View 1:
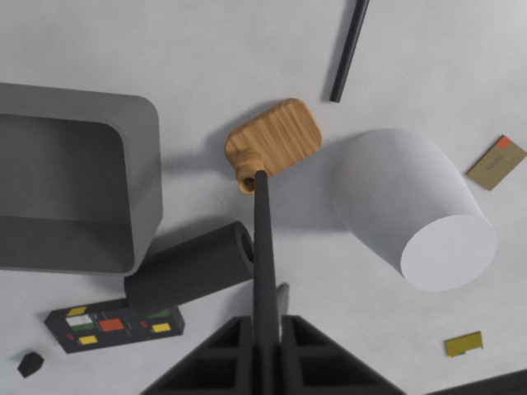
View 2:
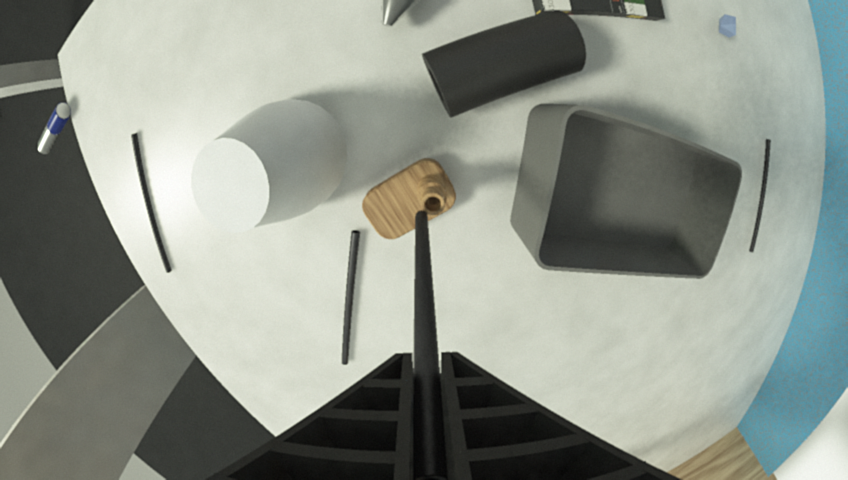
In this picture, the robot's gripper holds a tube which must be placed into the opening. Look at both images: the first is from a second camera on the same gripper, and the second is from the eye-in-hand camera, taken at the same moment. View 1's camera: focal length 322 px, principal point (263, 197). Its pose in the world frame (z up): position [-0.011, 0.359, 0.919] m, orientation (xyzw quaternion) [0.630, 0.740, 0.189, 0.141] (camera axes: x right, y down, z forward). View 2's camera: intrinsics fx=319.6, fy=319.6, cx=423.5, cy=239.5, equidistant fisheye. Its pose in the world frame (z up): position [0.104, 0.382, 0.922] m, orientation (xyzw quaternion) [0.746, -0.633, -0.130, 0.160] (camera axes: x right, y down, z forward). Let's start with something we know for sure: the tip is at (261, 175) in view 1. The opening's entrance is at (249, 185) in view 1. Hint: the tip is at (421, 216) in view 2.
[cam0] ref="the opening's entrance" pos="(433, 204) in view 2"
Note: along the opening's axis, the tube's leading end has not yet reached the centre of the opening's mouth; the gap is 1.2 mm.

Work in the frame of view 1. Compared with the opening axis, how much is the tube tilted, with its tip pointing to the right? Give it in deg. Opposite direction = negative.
1
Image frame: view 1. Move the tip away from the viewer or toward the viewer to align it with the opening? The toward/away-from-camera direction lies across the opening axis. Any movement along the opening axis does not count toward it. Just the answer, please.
away
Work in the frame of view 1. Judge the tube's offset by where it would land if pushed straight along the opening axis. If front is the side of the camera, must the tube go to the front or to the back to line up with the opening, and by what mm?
To the back, 5.7 mm.
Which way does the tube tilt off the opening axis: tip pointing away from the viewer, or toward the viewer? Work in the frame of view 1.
away
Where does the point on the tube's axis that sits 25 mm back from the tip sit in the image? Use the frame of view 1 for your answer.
(261, 197)
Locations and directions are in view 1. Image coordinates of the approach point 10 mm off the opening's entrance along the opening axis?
(249, 193)
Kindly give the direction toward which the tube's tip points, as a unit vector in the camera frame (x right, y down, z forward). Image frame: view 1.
[-0.02, -0.43, 0.90]
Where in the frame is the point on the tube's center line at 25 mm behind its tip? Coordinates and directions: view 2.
(422, 237)
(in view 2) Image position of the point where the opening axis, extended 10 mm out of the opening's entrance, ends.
(433, 210)
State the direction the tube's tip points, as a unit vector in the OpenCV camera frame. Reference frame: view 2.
[-0.02, -0.43, 0.90]
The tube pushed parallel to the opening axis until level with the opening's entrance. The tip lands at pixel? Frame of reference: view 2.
(421, 215)
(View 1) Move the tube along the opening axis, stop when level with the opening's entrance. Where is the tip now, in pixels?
(260, 174)
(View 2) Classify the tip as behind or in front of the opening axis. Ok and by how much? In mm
behind, 5.3 mm
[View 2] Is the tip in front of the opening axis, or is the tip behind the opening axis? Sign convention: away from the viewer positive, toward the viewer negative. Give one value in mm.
5.3
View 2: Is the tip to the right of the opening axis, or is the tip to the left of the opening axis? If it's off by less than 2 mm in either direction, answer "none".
left
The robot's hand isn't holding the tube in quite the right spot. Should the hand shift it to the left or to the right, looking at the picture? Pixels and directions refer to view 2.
It should shift it to the right.
